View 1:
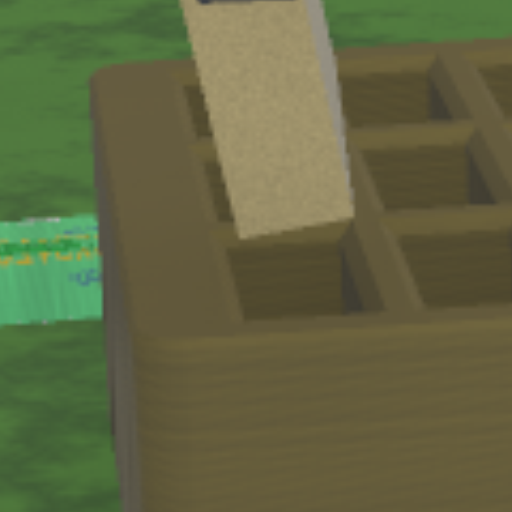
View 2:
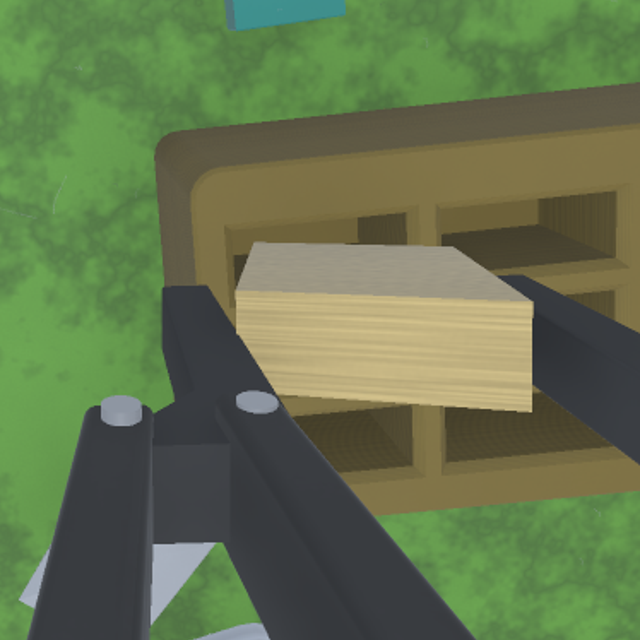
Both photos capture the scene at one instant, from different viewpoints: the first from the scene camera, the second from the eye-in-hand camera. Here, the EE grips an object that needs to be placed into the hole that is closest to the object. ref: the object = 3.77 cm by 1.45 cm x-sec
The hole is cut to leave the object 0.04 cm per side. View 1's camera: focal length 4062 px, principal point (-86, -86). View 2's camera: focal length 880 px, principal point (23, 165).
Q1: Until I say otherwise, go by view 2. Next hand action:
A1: Swing the object's back end 16.9 degrees to the right and 8.2 degrees toward the bottom of the picture, pivoting on its tip. Roll it 4.1 degrees anticlockwise, as seen from its back end. Then push it straight in.
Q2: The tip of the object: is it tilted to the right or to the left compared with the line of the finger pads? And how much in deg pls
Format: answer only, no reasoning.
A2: right, 16.6 degrees
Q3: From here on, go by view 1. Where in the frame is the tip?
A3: (289, 149)
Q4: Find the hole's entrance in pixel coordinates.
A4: (294, 269)
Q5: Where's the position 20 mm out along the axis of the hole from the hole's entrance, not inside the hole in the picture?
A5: (285, 118)
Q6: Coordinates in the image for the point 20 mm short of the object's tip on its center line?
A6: (257, 16)
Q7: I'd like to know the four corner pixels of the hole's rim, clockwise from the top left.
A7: (224, 232), (338, 225), (369, 308), (246, 316)
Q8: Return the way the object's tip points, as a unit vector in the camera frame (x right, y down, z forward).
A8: [0.24, 0.86, 0.45]
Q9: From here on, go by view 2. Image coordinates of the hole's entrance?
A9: (323, 257)
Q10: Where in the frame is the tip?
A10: (350, 280)
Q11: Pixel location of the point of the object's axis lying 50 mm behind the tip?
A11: (371, 332)
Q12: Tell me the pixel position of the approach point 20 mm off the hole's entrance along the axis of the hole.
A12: (356, 285)
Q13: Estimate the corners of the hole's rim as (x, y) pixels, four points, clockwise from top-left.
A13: (233, 232), (410, 214), (412, 281), (238, 299)
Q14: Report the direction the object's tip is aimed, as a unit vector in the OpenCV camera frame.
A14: [0.29, -0.03, 0.96]
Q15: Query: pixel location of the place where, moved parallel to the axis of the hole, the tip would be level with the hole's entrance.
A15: (324, 257)
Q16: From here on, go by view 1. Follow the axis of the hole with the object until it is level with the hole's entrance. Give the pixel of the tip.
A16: (295, 268)
